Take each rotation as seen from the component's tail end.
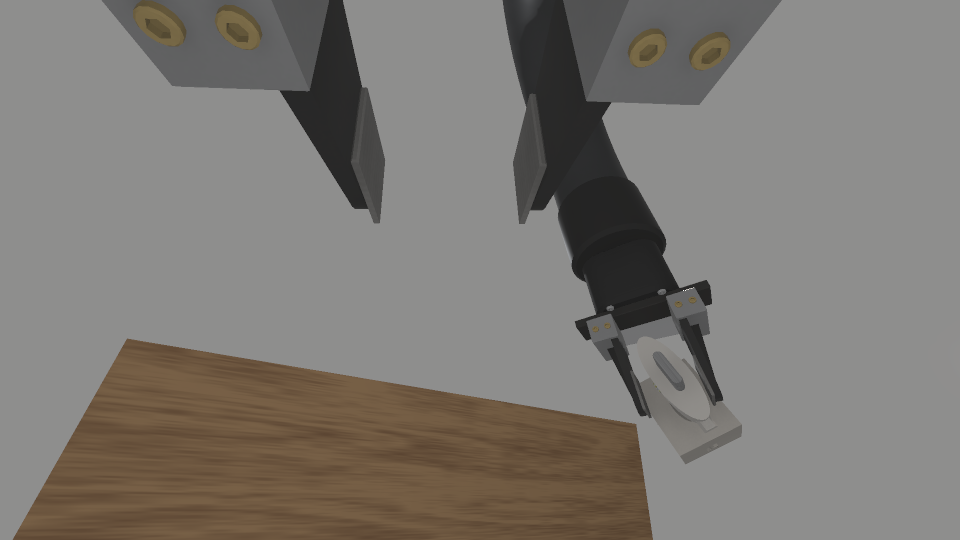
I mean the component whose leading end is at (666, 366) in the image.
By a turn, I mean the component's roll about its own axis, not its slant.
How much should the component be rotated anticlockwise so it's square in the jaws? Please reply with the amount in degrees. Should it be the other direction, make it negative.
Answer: 16

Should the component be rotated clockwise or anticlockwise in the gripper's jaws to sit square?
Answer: anticlockwise
